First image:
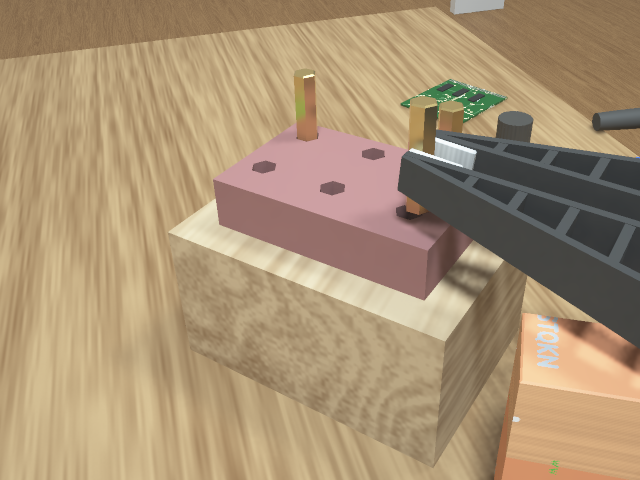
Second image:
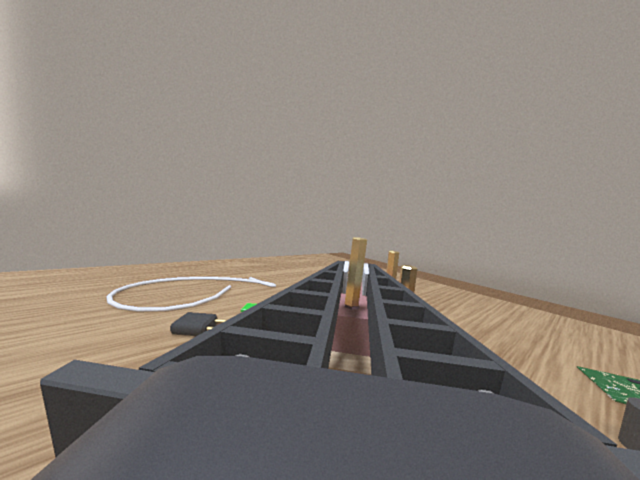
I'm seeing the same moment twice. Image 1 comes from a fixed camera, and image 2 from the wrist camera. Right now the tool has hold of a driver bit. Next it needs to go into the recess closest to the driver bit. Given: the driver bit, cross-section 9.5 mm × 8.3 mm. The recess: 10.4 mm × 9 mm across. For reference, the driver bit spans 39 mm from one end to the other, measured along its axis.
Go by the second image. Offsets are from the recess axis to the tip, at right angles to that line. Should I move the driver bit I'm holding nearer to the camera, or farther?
I should move it farther.
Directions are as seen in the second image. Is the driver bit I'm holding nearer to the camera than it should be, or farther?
It's nearer than it should be.
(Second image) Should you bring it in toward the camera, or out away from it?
Out away from it
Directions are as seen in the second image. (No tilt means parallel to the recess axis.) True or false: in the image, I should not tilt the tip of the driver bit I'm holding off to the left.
True
